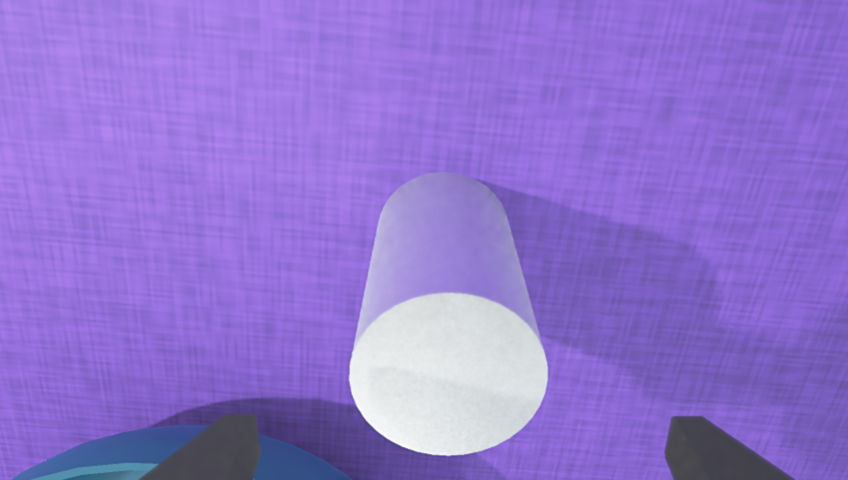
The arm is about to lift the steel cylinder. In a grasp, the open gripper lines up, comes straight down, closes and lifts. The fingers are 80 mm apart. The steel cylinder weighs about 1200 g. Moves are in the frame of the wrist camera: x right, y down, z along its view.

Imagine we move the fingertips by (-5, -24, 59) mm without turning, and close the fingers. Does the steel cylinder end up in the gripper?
Yes
